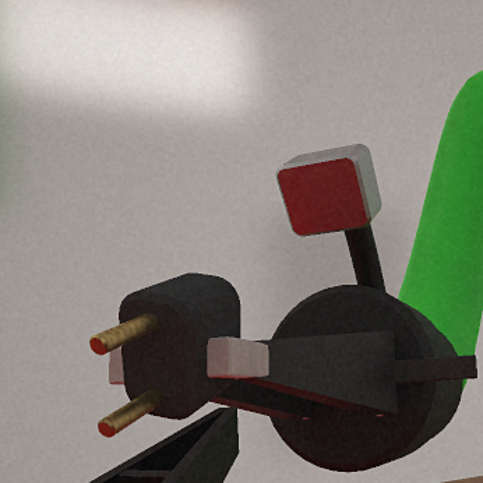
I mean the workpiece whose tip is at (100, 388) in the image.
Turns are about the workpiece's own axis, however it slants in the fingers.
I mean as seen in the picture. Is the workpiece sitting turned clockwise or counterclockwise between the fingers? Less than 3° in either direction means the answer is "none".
Clockwise
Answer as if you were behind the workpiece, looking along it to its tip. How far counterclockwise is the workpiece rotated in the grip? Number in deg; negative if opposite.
14.1
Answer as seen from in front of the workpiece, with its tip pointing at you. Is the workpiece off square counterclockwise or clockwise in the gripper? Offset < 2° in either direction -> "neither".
Clockwise
